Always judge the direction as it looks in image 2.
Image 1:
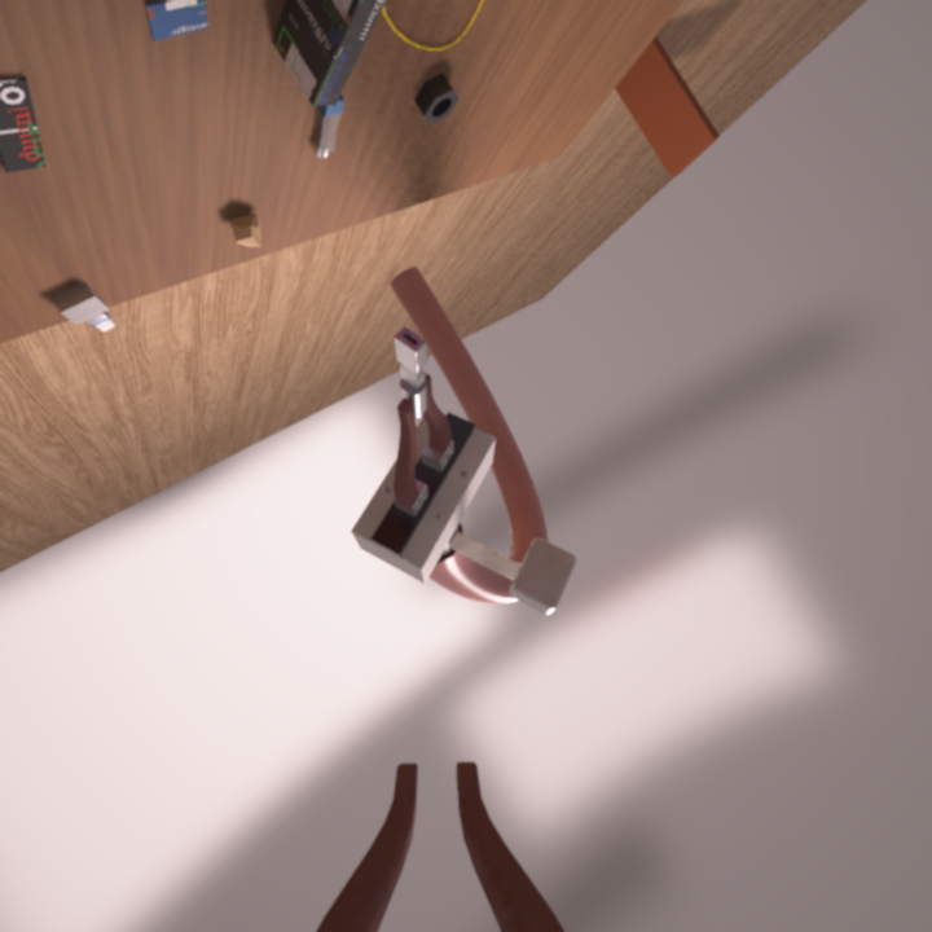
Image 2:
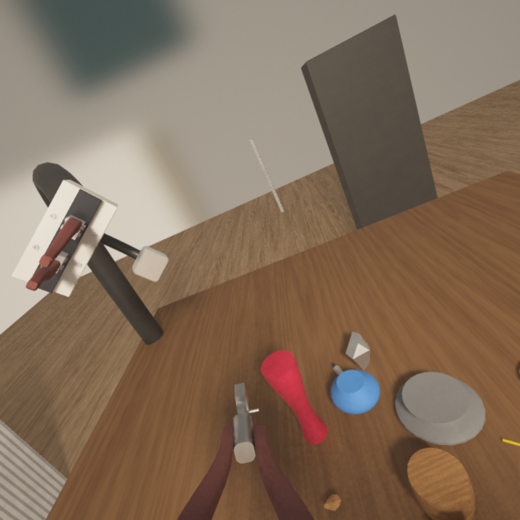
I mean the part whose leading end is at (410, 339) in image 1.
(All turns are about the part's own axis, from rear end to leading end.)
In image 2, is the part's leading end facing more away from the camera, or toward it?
away
